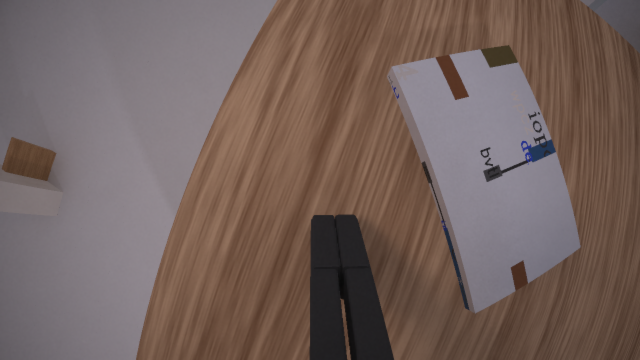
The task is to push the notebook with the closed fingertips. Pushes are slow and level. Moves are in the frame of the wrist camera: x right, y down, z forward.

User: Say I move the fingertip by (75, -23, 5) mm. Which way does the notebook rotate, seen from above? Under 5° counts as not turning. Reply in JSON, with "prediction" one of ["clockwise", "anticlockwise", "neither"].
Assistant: {"prediction": "neither"}

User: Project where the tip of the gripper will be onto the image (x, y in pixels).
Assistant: (473, 181)

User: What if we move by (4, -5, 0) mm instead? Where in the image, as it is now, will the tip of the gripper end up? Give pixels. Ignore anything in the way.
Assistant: (341, 219)

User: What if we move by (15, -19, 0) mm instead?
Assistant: (366, 189)
